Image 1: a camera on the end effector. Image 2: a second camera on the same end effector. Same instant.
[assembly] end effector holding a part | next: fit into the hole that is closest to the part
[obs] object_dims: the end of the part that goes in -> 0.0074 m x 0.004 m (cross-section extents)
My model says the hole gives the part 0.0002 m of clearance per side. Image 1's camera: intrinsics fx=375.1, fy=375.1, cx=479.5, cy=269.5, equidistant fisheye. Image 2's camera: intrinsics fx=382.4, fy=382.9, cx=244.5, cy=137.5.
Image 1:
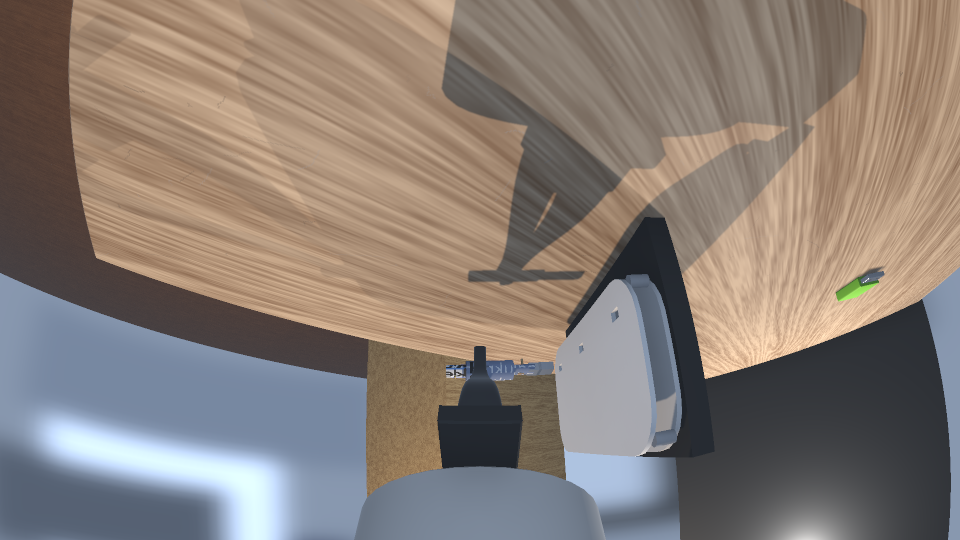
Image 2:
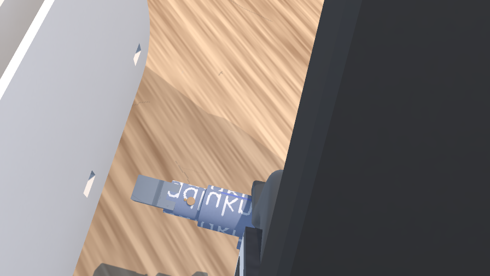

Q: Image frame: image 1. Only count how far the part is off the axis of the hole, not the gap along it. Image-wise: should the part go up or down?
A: Up
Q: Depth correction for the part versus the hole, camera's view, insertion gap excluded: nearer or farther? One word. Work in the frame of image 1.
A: farther
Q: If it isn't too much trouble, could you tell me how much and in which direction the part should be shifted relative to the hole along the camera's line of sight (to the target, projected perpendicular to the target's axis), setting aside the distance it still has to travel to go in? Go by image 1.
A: 3.3 mm away from the camera
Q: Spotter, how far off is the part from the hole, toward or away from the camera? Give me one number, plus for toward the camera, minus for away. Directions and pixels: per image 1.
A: +3.3 mm
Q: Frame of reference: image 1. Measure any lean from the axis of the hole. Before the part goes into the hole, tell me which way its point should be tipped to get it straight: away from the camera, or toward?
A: Toward
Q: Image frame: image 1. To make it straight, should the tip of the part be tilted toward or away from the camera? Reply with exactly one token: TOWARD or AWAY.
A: TOWARD
